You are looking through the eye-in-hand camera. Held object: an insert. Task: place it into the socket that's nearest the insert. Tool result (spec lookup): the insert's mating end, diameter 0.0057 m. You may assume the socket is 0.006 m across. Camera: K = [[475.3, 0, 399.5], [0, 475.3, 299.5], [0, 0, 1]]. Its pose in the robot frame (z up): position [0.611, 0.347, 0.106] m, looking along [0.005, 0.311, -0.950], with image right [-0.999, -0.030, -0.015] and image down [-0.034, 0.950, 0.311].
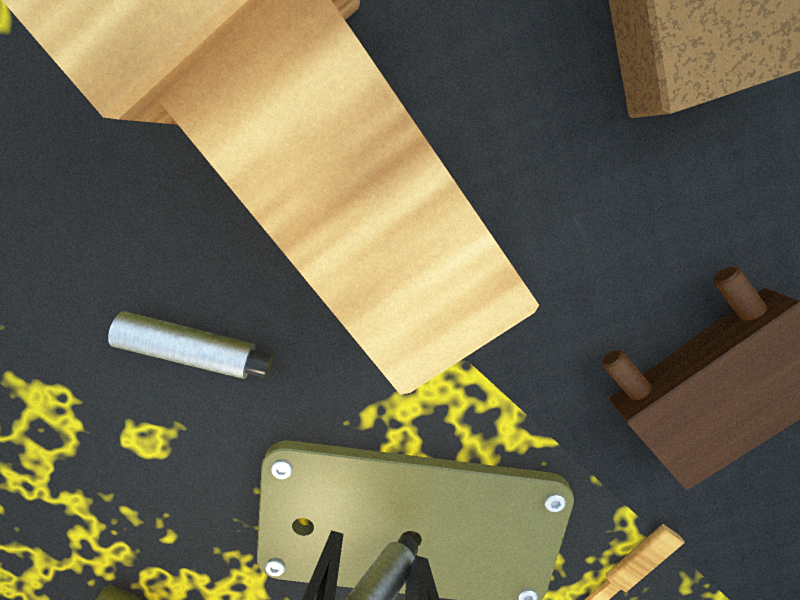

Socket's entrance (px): (410, 539)
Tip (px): (408, 545)
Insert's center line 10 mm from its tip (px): (389, 572)
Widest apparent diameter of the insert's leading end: 23 px
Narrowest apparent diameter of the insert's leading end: 16 px
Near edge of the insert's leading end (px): (409, 535)
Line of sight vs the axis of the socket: 44.9°
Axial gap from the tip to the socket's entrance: 5.1 mm
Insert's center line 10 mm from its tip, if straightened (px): (408, 579)
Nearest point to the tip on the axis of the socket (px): (410, 555)

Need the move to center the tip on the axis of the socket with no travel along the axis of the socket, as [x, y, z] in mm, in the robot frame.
[-0.7, 3.3, 0.0]

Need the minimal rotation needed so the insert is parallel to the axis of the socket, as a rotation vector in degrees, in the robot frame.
[-4, -27, 0]

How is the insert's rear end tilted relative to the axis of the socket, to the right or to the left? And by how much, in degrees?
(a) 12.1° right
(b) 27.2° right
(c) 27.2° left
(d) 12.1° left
c

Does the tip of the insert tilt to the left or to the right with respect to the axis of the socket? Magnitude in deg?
27.2° right

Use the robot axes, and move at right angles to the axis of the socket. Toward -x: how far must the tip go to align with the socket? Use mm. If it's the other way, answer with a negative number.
0.7

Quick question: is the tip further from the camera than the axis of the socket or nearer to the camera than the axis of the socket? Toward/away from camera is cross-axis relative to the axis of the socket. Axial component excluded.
Nearer

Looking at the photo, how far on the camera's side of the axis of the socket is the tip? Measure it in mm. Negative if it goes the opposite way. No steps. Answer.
3.3

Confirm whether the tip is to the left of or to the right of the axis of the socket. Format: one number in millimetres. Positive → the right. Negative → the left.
-0.5

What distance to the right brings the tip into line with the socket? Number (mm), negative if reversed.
0.5

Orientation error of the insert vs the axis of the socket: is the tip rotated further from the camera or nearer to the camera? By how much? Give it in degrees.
5.5° further

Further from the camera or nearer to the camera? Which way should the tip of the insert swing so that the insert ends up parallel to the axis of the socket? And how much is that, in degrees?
5.5° nearer
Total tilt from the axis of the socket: 27.7°
